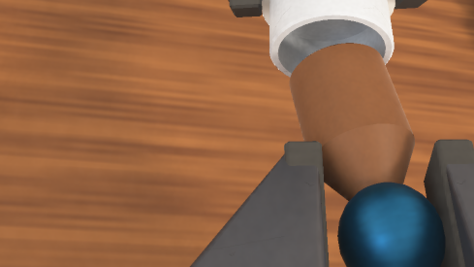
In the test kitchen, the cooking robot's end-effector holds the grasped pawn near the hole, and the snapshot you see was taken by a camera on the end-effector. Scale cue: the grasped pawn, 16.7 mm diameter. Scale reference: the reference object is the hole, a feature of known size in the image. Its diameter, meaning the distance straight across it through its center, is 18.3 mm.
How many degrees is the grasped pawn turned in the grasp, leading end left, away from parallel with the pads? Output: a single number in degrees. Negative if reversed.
11

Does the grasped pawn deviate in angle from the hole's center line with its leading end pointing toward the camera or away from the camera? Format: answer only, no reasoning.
Away

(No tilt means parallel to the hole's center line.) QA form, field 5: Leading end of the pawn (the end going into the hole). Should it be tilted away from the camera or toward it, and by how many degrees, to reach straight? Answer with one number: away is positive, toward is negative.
-2°

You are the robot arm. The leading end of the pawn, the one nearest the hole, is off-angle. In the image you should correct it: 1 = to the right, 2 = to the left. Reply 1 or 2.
1

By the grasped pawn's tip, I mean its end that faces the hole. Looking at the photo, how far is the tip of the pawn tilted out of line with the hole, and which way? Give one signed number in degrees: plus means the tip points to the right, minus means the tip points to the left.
-11°

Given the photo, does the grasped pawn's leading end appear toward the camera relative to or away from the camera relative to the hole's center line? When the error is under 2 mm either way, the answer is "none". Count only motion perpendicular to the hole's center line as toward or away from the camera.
Away
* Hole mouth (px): (331, 52)
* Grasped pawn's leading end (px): (335, 72)
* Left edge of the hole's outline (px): (278, 56)
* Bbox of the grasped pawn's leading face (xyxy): [291, 43, 379, 100]
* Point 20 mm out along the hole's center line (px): (339, 161)
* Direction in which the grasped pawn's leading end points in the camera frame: [-0.19, -0.69, 0.69]
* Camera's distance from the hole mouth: 11.3 cm
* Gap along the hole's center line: 1.7 mm
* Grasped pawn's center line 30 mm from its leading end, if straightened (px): (350, 249)
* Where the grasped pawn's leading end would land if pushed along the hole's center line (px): (335, 64)
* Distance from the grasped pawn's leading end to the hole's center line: 3.6 mm
